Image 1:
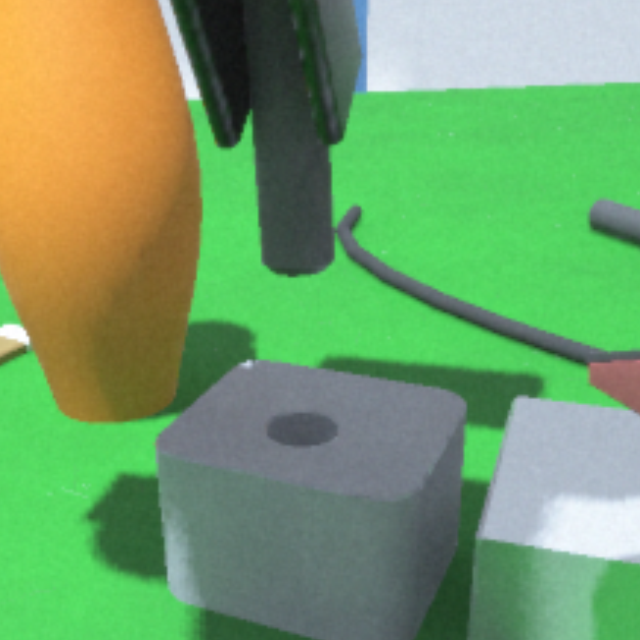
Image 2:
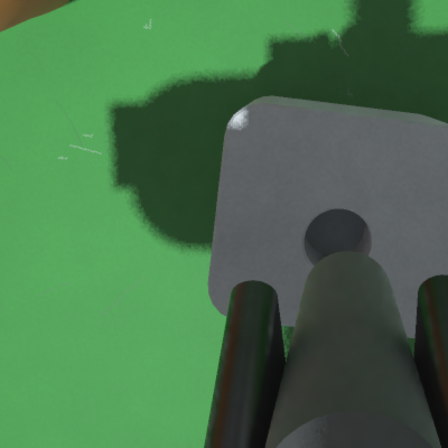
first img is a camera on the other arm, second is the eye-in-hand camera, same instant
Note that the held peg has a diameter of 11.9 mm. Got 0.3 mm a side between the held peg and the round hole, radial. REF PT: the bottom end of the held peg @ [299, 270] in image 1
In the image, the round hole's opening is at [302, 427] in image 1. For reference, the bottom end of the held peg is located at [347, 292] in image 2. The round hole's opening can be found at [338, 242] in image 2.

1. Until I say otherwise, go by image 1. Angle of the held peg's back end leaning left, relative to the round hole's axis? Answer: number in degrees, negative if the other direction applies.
2
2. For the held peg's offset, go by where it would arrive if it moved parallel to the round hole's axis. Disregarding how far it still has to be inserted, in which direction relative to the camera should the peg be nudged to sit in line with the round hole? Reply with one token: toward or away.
toward
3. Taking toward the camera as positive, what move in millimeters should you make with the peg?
1 mm
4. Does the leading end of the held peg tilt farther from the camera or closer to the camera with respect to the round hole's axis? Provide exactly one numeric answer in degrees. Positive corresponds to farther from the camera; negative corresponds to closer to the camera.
-6
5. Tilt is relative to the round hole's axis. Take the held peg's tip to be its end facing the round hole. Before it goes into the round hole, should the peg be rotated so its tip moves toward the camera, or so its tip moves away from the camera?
It should be rotated so its tip moves away from the camera.
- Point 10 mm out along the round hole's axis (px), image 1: [301, 375]
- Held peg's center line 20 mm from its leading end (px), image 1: [291, 142]
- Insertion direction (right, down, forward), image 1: [0.02, 0.89, 0.46]
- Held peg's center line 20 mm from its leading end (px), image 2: [349, 344]
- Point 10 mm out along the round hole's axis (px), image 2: [342, 259]
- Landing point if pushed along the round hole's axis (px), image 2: [335, 235]
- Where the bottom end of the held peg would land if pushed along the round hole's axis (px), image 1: [301, 423]
